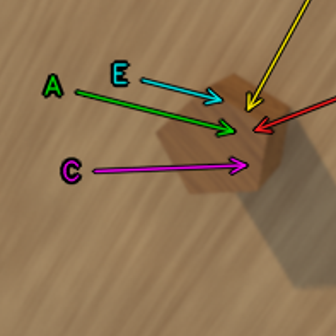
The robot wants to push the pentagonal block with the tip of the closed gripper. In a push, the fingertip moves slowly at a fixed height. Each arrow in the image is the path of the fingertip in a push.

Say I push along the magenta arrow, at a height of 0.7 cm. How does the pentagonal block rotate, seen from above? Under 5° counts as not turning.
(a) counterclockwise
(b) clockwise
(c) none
a
